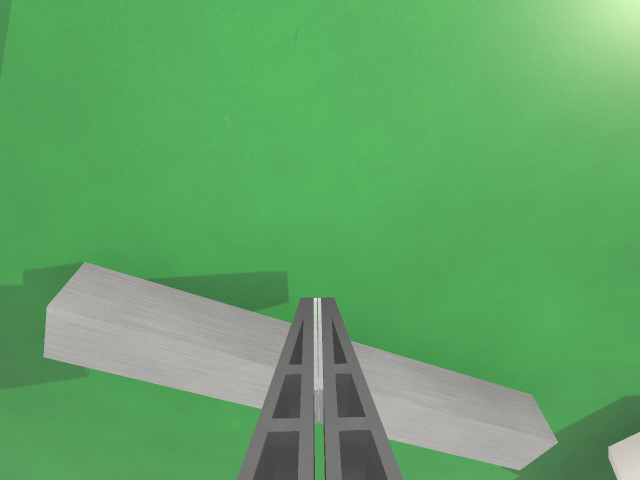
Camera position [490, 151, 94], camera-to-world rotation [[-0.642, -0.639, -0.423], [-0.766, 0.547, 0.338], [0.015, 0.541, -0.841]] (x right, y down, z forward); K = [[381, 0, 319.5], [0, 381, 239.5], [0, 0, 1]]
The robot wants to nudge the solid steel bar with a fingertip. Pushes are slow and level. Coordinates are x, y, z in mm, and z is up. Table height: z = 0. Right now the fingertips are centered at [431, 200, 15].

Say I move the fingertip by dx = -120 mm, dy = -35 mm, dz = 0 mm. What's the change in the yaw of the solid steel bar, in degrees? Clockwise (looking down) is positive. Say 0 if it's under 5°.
0

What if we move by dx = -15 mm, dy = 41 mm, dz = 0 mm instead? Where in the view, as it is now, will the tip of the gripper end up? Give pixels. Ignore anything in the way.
[252, 396]

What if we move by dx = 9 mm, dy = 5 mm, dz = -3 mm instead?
[283, 297]

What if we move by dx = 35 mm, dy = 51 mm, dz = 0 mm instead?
[105, 332]

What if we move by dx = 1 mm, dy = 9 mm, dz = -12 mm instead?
[294, 298]
